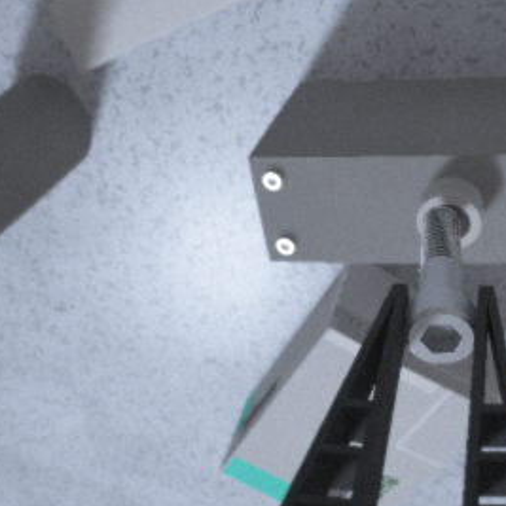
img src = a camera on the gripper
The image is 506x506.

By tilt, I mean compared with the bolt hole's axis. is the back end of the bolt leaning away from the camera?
no
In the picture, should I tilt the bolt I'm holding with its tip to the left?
No
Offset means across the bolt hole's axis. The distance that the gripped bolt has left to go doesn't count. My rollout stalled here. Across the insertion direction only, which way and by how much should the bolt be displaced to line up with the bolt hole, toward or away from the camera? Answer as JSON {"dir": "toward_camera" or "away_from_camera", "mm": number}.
{"dir": "away_from_camera", "mm": 3.1}
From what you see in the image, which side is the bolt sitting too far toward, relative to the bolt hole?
The left
